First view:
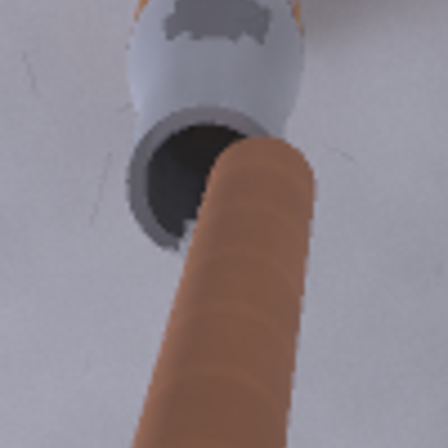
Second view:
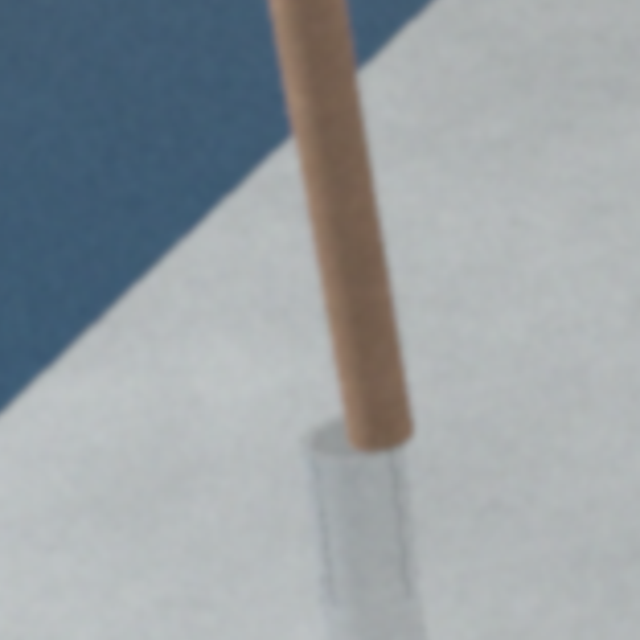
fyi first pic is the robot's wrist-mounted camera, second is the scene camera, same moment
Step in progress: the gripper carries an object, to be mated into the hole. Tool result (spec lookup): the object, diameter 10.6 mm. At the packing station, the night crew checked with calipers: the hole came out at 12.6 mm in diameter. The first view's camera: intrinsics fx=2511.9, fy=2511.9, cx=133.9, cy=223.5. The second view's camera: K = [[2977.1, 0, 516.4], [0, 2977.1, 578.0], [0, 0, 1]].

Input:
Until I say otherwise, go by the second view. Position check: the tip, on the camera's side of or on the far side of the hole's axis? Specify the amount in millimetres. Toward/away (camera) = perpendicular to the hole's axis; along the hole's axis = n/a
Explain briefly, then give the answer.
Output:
The second view: tip at (381, 435), hole at (351, 437)
The first view: tip at (262, 188), hole at (207, 184)
Let g be the gap along the axis, d the offset away from the second view's camera, and s the offset to the right in the second view
s ≈ 4.7 mm
In the second view it looks -0.2 mm out along the axis: 0.87 g + 0.49 d = -0.2
In the first view it looks 0.0 mm out along the axis: 0.24 g - 0.82 d - 0.52 s = 0.0
Solving: g = 1.2 mm, d = -2.6 mm
Answer: camera's side, 2.6 mm

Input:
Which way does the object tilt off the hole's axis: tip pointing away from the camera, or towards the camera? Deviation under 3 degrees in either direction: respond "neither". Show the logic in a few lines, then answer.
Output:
Tip at (381, 435)
50 mm back along its center line: (331, 139)
If it were straight, that would be at (348, 140)
The difference has a component of 3.2 px away from the camera
At about 2.72 px/mm, that's 3.2 / 2.72 = 1.2 mm
Its back end leans asin(1.2 / 50) = 1° that way, so its tip points towards the camera
Answer: neither

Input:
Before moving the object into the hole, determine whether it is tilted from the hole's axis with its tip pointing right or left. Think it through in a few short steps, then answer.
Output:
Tip at (381, 435)
50 mm back along its center line: (331, 139)
If it were straight, that would be at (348, 140)
The difference has a component of 16.6 px left
At about 6.79 px/mm, that's 16.6 / 6.79 = 2.4 mm
Its back end leans asin(2.4 / 50) = 3° that way, so its tip points right
Answer: right

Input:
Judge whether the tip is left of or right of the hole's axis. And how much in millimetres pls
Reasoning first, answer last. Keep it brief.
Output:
Tip at (381, 435), hole at (351, 437)
Gap along the axis ≈ 1.2 mm
Pushed straight in, it lands at (382, 442)
Its miss has a component of 30.3 px right
Scale that way ≈ 6.39 px/mm
Offset = 30.3 / 6.39 = 4.7 mm
Answer: right, 4.7 mm
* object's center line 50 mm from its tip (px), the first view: (231, 340)
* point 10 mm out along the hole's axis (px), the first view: (205, 209)
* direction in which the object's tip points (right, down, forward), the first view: [0.10, -0.26, 0.96]
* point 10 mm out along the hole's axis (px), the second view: (344, 381)
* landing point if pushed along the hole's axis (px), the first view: (262, 185)

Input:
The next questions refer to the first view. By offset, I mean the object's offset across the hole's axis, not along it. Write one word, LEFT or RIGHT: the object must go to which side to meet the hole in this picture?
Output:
LEFT
